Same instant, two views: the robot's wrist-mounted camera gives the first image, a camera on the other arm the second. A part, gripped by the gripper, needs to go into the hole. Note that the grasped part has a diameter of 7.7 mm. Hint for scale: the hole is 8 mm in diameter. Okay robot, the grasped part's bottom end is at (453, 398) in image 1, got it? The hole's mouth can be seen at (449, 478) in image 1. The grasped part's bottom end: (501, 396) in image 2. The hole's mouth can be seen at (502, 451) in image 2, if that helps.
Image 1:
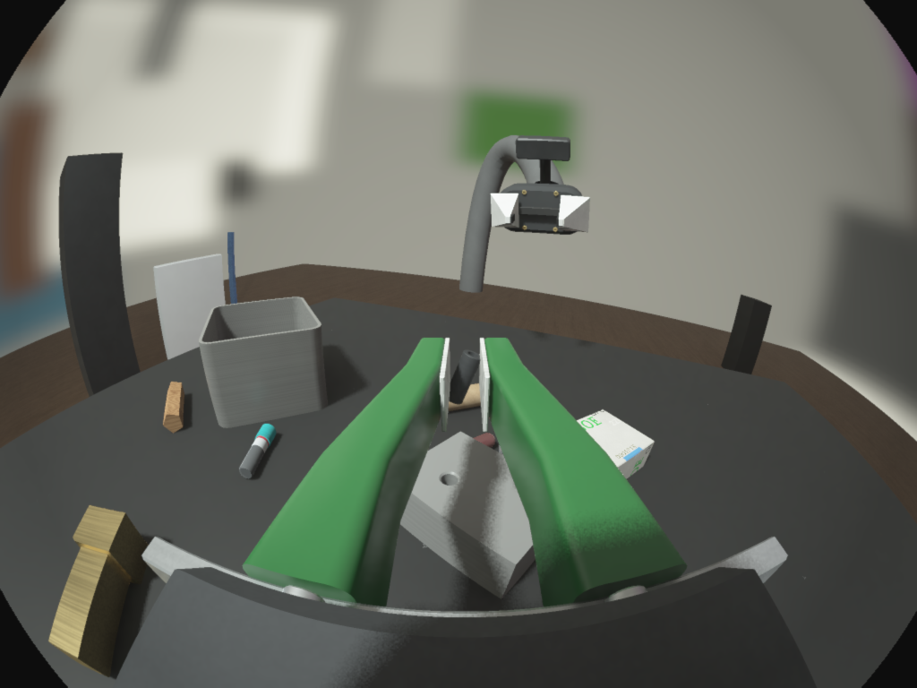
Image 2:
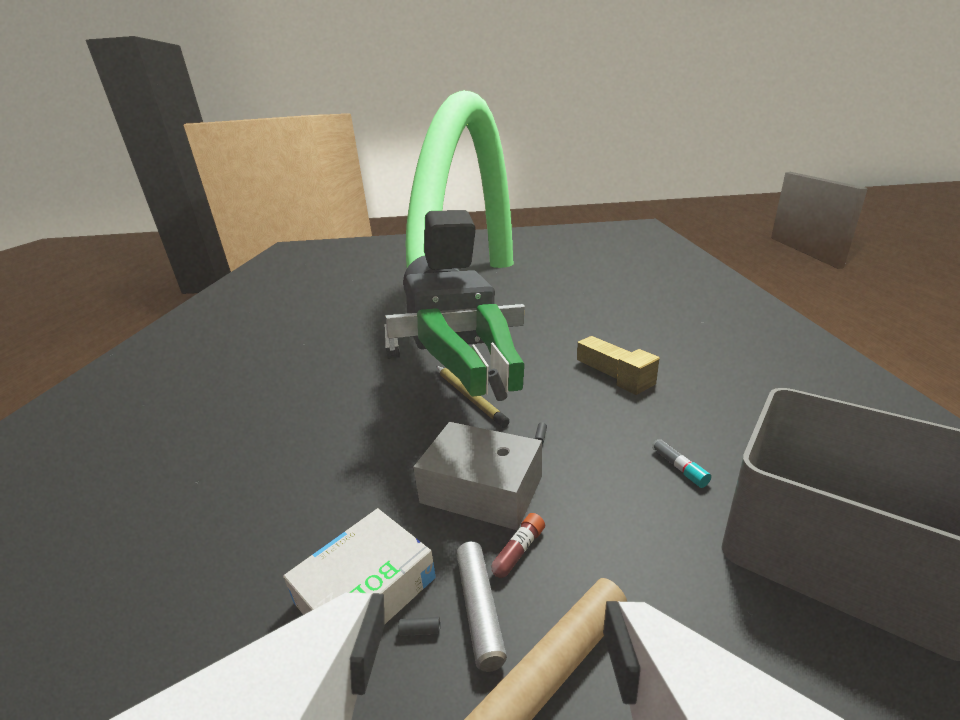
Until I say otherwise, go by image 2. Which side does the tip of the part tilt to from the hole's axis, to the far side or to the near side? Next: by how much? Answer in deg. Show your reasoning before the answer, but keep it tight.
Tip at (501, 396)
20 mm back along its center line: (491, 373)
If it were straight, that would be at (500, 369)
The difference has a component of 2.0 px to the near side
At about 0.81 px/mm, that's 2.0 / 0.81 = 2.5 mm
Its top leans asin(2.5 / 20) = 7° that way, so its tip points to the far side
Answer: Far side, 7°
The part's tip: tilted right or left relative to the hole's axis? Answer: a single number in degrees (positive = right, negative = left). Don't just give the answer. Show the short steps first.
Tip at (501, 396)
20 mm back along its center line: (491, 373)
If it were straight, that would be at (500, 369)
The difference has a component of 8.6 px left
At about 1.64 px/mm, that's 8.6 / 1.64 = 5.2 mm
Its top leans asin(5.2 / 20) = 15° that way, so its tip points right
Answer: 15
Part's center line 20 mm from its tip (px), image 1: (472, 355)
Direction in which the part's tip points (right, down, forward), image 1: [-0.37, 0.88, 0.28]
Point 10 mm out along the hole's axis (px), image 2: (502, 439)
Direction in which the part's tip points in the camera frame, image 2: [0.32, 0.77, 0.55]
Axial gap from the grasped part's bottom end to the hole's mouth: 43.6 mm
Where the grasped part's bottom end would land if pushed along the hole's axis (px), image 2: (504, 451)
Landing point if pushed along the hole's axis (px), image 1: (446, 477)
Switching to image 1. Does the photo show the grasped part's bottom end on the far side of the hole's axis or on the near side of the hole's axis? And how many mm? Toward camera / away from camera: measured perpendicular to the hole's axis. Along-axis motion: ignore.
Far side, 0.5 mm
